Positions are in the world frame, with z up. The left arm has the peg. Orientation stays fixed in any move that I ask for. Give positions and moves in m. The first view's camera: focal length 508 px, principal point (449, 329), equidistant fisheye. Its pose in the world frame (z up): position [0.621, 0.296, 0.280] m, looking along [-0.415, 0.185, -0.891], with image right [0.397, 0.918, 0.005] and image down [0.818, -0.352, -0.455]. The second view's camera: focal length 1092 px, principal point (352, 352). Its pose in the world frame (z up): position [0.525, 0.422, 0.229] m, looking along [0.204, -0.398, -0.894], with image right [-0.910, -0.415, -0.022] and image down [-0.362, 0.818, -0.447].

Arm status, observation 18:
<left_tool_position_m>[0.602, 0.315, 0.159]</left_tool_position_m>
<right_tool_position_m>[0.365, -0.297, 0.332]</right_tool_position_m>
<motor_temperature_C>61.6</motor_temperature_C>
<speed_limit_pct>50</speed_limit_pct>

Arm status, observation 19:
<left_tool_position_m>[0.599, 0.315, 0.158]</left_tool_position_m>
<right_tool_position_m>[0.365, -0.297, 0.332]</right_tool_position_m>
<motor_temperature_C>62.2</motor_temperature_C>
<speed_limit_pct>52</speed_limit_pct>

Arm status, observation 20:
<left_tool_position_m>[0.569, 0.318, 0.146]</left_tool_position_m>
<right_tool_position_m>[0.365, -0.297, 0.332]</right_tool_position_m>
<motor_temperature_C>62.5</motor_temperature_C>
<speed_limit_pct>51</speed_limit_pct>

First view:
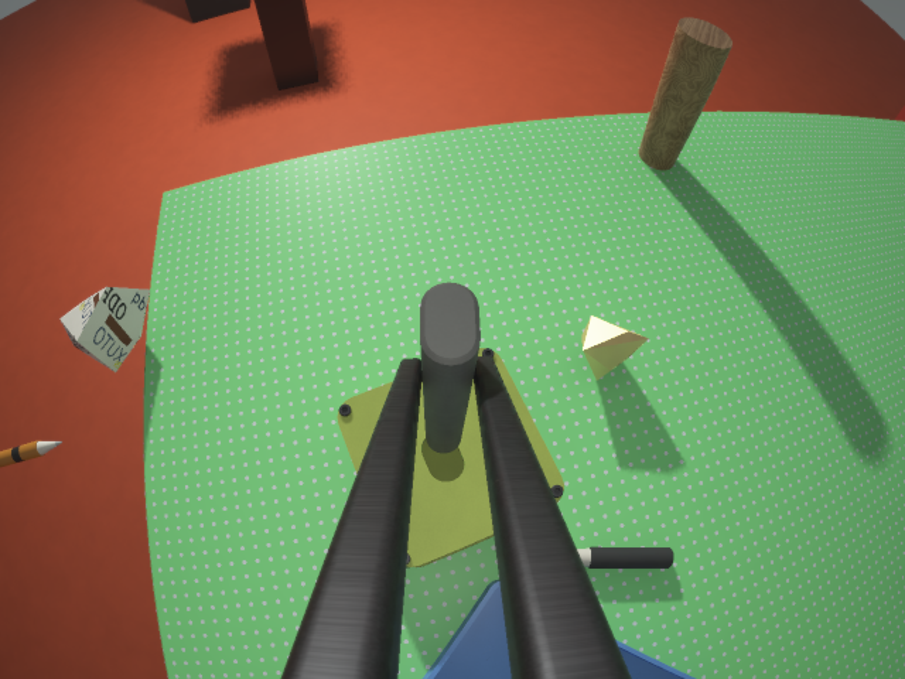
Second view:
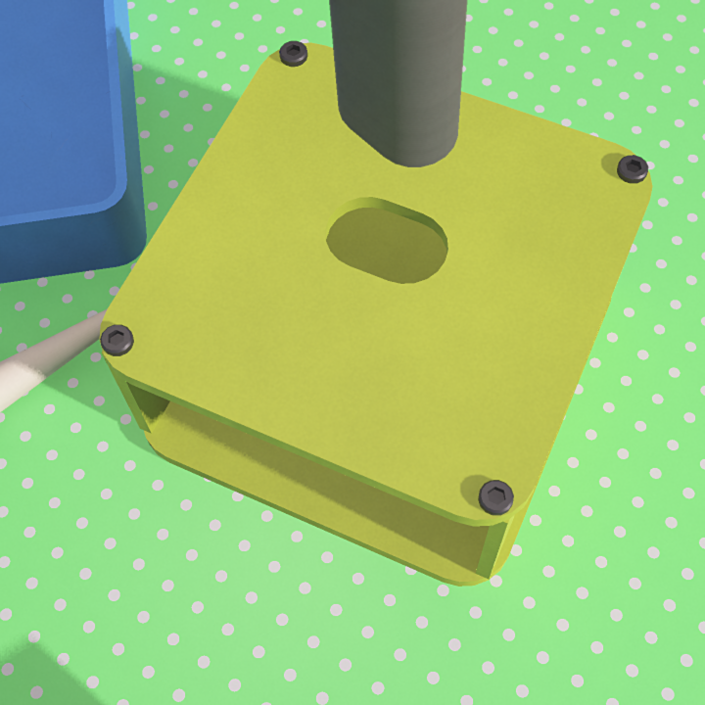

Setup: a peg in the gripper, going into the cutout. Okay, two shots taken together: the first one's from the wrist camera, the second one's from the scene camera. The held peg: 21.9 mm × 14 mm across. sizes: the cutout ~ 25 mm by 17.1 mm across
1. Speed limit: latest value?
51%
